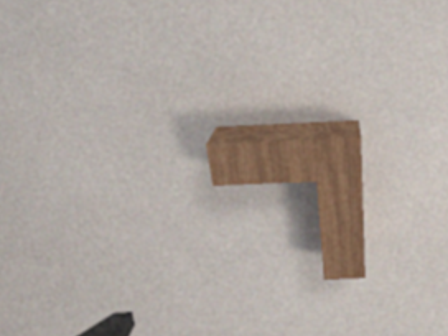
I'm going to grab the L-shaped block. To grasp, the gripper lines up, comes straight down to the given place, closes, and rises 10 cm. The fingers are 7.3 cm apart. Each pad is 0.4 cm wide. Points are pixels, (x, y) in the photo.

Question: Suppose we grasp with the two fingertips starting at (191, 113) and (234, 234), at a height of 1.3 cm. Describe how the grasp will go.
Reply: A finger catches its edge, and pushes it aside.
